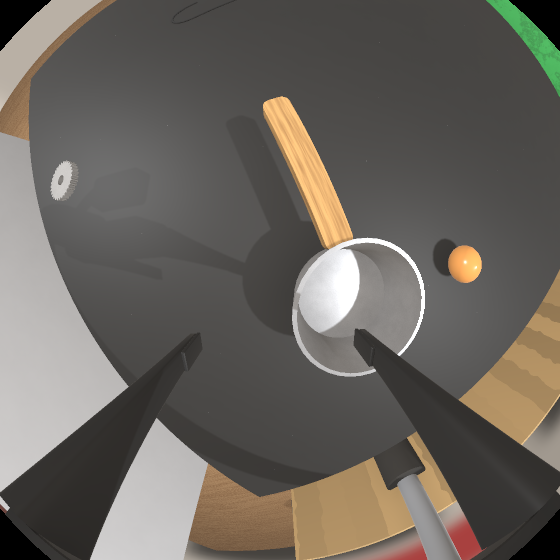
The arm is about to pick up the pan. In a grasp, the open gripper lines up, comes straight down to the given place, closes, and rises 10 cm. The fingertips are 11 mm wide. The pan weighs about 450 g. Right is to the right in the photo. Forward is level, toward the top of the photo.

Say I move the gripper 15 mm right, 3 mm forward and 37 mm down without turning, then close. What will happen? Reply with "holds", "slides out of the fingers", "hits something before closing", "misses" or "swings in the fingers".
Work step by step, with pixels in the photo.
Open fingertips: (236, 316) and (356, 312)
Their height above the table: 68 mm
Way in: clear.
Between the pads: nothing. They close 4 mm short of it.
Answer: misses
